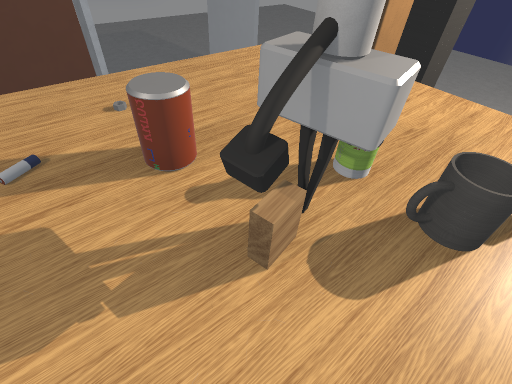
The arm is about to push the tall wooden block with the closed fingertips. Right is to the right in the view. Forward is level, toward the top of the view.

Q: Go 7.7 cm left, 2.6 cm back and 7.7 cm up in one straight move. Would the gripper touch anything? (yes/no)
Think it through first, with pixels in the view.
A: Path of the gripper's tip: (302, 208) to (236, 168)
Height above the table: 1.1 cm to 8.8 cm
After 4.2 cm, a finger hits the tall wooden block at (286, 180).
Answer: yes
